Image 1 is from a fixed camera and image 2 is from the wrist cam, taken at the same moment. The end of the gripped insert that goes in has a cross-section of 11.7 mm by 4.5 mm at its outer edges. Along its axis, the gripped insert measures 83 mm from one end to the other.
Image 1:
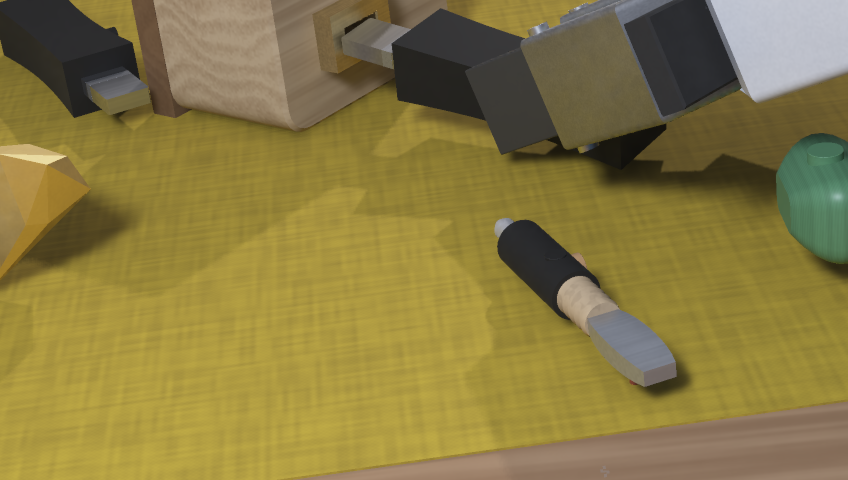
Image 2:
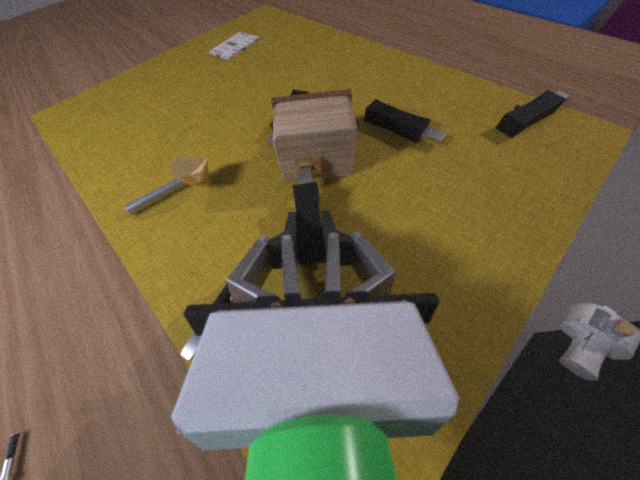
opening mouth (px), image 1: (362, 30)
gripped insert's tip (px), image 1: (356, 35)
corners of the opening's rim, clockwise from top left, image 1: (345, 29), (376, 12), (378, 30), (348, 47)
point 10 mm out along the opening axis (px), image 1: (393, 35)
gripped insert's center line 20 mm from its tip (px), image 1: (420, 54)
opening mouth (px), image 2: (308, 168)
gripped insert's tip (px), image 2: (304, 169)
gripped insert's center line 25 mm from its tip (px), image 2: (306, 194)
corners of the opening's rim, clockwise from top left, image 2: (301, 167), (314, 165), (315, 169), (301, 171)
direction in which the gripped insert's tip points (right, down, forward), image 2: [-0.09, -0.93, 0.36]
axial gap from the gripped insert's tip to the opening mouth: 0.7 mm
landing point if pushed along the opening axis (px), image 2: (304, 168)
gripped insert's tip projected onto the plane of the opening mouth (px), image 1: (354, 35)
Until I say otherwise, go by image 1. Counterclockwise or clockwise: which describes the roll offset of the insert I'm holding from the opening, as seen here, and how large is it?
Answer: Counterclockwise, 5.3°.
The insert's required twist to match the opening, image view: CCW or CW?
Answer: CW
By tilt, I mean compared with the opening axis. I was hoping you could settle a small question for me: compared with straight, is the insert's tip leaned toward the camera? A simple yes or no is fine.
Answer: Yes
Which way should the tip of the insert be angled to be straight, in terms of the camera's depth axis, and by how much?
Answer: Away from the camera, 3.7°
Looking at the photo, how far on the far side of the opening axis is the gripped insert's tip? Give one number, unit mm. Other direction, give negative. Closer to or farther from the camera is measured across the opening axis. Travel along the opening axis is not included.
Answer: -2.9
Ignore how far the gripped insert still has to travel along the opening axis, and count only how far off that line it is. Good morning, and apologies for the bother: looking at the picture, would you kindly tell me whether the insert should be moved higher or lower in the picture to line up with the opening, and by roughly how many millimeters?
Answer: Higher, by 1.6 mm
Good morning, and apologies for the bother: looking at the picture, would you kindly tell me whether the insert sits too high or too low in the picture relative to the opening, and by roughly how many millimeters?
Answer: Too low, by 1.6 mm
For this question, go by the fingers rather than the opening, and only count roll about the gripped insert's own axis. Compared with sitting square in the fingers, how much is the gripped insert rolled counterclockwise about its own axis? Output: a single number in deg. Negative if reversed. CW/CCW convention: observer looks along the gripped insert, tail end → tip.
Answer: 9.1
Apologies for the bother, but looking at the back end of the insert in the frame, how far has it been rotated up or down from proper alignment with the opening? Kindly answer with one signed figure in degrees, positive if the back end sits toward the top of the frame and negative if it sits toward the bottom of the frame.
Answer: -5.5°
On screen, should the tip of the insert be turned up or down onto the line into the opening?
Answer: down
